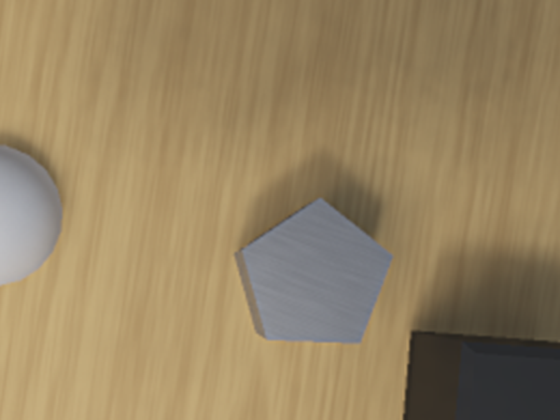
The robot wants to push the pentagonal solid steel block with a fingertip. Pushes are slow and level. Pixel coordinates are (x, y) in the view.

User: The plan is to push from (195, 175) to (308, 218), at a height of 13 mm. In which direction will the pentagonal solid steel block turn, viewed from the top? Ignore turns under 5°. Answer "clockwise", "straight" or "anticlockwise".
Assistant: clockwise
